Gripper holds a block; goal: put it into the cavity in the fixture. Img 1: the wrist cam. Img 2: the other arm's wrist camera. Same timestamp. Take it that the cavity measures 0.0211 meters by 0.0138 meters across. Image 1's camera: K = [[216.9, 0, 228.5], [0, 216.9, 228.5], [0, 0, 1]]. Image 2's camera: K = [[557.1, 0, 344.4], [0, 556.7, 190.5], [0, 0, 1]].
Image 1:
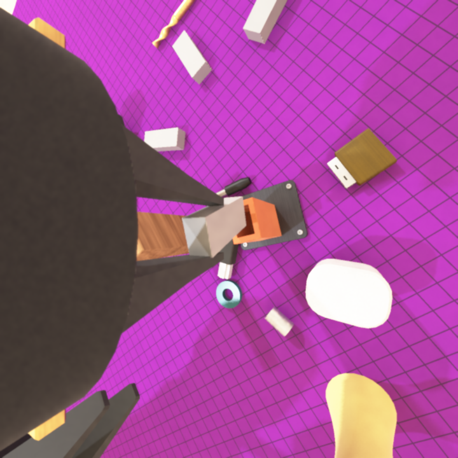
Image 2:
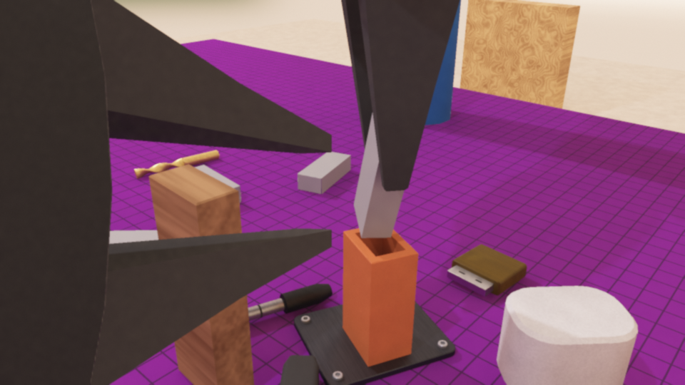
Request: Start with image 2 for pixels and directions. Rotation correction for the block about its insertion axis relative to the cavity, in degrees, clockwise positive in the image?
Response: -13.4
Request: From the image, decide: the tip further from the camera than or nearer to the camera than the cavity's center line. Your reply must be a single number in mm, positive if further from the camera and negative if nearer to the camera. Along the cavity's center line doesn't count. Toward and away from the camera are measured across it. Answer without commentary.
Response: 6
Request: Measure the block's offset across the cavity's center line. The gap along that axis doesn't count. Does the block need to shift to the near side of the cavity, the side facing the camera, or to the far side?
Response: near
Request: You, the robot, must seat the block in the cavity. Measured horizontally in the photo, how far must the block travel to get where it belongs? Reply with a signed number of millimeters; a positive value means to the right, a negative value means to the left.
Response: +4 mm
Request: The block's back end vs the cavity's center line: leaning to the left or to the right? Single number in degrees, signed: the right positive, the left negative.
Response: 8.5
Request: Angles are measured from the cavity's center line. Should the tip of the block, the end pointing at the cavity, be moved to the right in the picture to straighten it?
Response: Yes
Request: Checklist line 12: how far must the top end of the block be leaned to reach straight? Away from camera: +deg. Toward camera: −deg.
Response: 16.7°
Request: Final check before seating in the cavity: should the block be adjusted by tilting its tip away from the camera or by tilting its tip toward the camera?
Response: It should be adjusted by tilting its tip 16.7° toward the camera.
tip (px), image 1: x=235, y=211
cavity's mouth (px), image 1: x=242, y=221
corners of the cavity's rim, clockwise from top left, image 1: x=231, y=209, x=248, y=204, x=254, y=233, x=237, y=238
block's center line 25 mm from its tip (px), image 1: x=220, y=221
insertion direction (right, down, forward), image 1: [0.47, 0.00, 0.88]
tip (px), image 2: x=371, y=220
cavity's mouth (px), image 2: x=379, y=241
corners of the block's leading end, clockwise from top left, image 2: x=353, y=204, x=381, y=204, x=390, y=237, x=361, y=238
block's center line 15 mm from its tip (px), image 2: x=377, y=195
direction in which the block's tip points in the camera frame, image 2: [-0.14, 0.73, 0.67]
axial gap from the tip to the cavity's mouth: 7 mm
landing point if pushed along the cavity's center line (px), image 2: x=371, y=234
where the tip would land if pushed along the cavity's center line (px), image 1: x=239, y=212
